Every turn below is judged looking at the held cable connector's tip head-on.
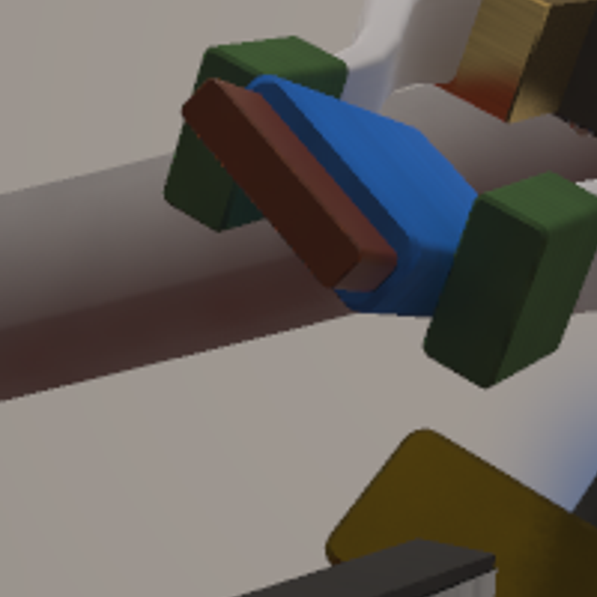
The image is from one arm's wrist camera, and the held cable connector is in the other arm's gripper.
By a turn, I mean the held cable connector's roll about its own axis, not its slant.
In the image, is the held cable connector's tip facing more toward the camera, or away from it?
toward

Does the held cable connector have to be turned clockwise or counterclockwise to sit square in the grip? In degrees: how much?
19° counterclockwise
